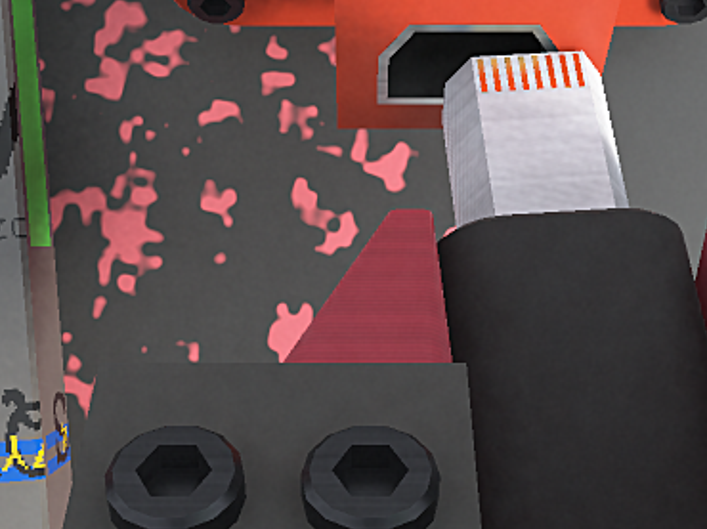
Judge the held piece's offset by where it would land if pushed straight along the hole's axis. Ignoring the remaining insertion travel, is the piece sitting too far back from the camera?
Yes.
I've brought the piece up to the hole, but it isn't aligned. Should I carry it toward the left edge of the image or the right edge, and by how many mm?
The left edge, 4.2 mm
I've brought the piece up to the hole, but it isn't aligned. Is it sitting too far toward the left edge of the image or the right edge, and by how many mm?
The right edge, 4.2 mm
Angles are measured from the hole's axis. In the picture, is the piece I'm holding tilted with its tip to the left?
Yes
